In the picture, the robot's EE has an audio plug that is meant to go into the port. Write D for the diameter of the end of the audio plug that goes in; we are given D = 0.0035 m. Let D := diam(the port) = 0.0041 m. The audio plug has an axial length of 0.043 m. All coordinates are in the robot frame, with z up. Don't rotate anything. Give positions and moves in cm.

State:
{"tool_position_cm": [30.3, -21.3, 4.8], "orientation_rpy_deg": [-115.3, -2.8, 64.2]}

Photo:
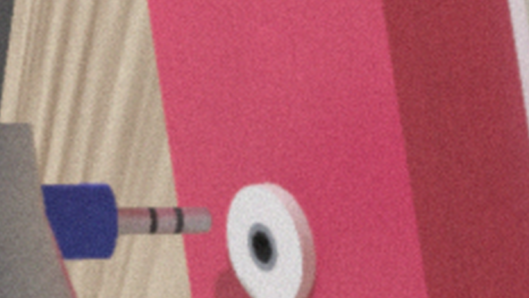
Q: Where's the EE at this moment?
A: [30.3, -21.3, 4.8]

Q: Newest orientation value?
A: [-115.3, -2.8, 64.2]

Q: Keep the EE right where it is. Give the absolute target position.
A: [30.3, -21.3, 4.8]
